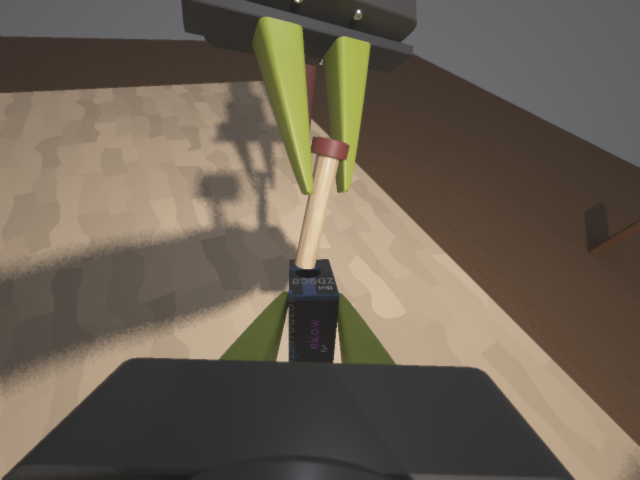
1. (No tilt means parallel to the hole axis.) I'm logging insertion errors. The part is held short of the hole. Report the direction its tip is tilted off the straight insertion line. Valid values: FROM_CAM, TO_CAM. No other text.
TO_CAM
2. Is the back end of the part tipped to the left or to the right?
right
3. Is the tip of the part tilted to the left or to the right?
The tip is tilted to the left.
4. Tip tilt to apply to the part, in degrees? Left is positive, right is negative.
-10°
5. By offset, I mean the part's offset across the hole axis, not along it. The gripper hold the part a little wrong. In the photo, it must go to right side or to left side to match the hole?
Right side
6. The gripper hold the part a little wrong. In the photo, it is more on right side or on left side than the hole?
Left side
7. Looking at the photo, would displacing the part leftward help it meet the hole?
No
